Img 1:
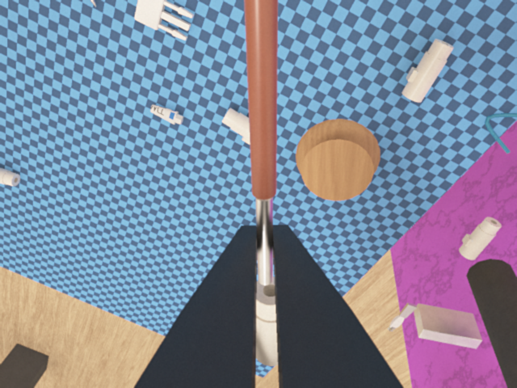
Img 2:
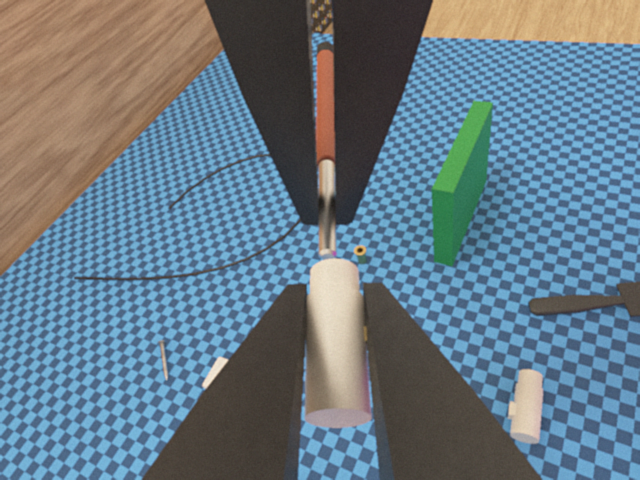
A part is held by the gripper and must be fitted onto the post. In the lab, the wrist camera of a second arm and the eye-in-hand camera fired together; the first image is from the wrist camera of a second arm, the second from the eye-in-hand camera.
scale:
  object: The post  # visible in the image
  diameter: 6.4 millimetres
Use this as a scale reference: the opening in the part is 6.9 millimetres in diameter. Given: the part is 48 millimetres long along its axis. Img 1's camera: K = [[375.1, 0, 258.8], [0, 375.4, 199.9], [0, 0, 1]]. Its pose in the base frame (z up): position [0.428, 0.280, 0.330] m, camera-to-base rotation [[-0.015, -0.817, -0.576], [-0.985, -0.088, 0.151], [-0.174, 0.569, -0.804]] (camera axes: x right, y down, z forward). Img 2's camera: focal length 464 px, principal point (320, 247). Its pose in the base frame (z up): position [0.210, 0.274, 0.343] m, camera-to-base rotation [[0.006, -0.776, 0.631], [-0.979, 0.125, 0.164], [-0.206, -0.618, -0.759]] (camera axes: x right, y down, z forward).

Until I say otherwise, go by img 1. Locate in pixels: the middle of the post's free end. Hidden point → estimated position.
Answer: (265, 281)

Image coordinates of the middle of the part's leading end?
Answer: (270, 290)

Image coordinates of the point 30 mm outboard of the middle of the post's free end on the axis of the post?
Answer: (266, 323)

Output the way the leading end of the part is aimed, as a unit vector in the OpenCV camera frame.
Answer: [-0.02, -0.78, -0.62]

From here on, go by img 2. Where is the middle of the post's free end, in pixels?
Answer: (327, 257)

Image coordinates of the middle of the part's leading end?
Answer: (334, 271)

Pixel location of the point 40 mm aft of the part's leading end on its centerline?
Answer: (337, 390)

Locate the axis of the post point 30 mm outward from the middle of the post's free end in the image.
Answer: (328, 337)

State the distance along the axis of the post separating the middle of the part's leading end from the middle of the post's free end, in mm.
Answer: 6.1 mm

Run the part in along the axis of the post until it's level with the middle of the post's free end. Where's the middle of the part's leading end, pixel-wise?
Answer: (334, 257)

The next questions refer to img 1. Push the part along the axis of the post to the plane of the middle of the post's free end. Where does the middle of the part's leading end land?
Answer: (270, 281)

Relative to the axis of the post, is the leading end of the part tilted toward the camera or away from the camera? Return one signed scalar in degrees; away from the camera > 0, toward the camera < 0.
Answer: -1

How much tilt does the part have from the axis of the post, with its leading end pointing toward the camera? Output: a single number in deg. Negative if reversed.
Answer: 1

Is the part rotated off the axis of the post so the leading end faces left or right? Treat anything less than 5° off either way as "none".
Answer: none

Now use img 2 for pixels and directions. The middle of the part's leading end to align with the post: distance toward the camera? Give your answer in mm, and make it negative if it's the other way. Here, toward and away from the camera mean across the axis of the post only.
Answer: 0.0
